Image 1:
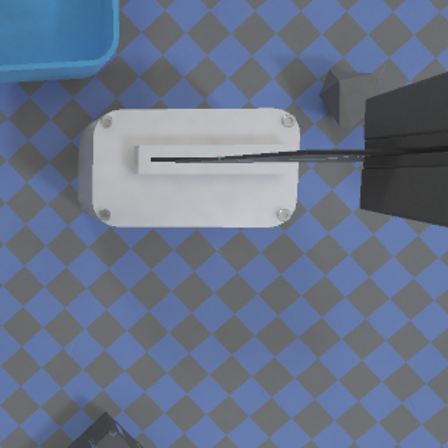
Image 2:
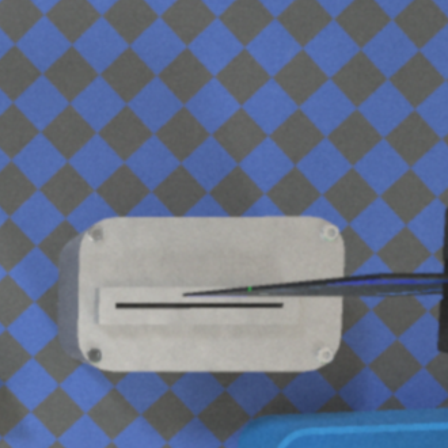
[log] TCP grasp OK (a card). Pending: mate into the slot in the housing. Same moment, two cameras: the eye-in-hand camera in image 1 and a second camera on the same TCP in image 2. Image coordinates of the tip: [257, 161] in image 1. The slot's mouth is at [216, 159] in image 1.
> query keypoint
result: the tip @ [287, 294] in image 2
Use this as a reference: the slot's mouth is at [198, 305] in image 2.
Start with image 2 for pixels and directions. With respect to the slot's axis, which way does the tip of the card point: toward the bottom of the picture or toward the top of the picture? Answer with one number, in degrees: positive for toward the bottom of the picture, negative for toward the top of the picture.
0.2

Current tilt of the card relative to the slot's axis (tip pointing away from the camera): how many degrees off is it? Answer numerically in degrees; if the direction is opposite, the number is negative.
-0.9

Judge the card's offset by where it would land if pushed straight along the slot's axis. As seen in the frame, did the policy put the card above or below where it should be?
Above

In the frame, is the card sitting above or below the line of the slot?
Above

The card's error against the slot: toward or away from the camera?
Away

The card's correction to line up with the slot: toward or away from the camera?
Toward
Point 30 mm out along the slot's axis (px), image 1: [246, 157]
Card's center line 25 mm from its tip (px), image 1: [294, 159]
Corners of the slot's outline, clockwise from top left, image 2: [116, 302], [282, 302], [281, 308], [116, 308]
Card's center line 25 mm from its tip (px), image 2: [339, 291]
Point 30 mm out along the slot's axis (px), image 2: [233, 304]
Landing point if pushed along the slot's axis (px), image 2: [215, 299]
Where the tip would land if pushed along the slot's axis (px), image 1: [203, 164]

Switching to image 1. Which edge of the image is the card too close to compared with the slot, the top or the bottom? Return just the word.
bottom

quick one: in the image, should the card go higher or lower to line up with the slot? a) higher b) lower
a
